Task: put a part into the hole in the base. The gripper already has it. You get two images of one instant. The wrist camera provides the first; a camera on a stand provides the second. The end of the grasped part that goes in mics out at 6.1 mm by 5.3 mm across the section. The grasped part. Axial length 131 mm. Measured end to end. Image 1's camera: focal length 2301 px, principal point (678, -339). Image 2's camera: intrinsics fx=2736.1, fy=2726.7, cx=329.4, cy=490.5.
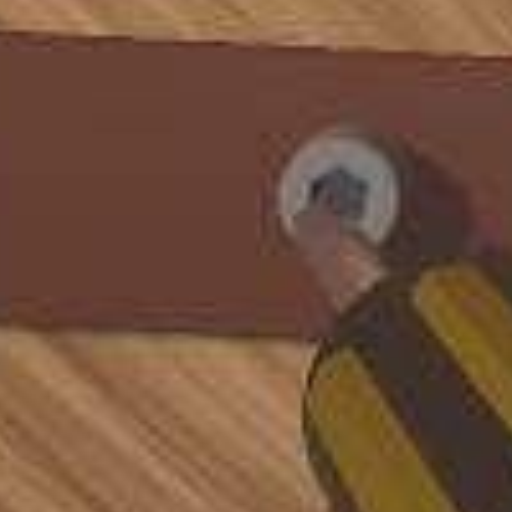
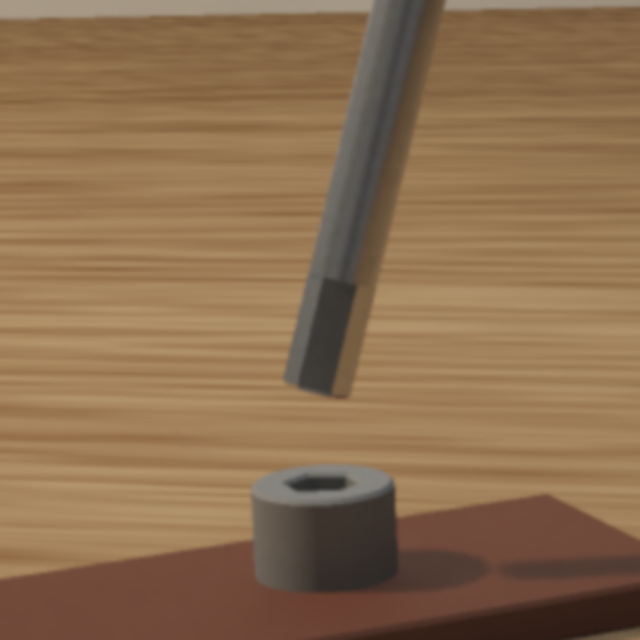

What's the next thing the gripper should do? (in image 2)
Swing the part's tail end 16° left and 8° to the near side, pivoting on its tip. Roll it 3° clockwise, as seen from its tail end. Move the part 1 mm to the far side. Then slide it straight in.
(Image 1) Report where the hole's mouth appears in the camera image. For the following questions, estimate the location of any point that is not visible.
(338, 200)
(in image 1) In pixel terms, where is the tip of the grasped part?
(321, 225)
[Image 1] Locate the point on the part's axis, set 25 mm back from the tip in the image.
(366, 288)
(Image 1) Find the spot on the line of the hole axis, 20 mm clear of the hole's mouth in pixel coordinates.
(307, 249)
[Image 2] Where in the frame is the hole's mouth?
(322, 481)
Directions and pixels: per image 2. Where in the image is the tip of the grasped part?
(315, 392)
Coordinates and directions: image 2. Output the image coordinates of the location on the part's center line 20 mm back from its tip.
(369, 167)
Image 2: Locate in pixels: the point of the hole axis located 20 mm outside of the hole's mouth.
(311, 257)
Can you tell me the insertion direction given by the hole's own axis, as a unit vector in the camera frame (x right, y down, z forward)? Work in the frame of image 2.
[0.05, 0.96, 0.26]
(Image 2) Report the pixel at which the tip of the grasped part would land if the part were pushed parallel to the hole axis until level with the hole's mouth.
(319, 484)
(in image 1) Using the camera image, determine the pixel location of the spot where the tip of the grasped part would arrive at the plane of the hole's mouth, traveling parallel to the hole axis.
(333, 205)
